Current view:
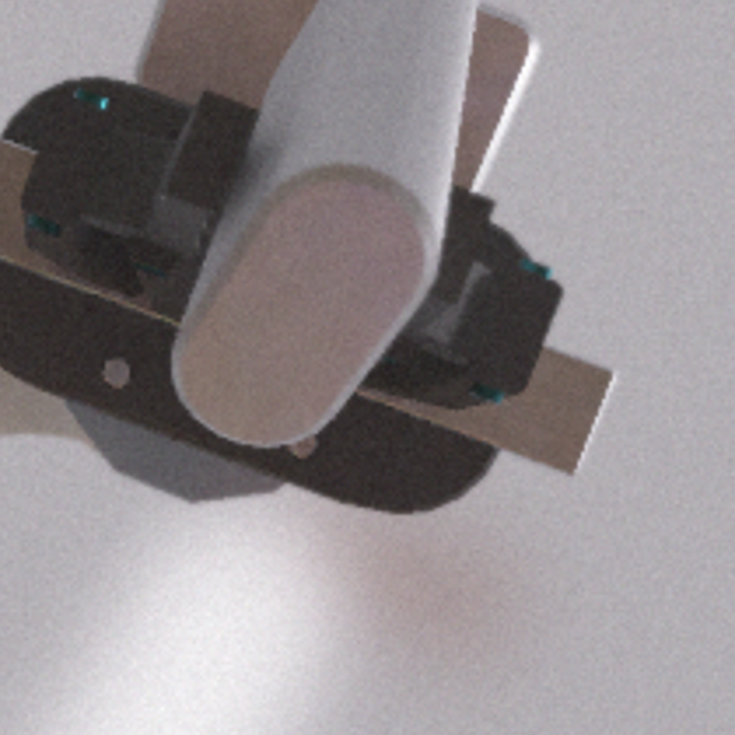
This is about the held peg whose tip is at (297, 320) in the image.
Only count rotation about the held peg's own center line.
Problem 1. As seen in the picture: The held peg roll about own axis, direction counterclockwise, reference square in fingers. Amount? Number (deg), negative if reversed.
-10
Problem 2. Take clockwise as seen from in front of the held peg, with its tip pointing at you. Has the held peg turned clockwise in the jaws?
yes
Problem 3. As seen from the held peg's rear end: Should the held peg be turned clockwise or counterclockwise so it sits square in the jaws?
clockwise
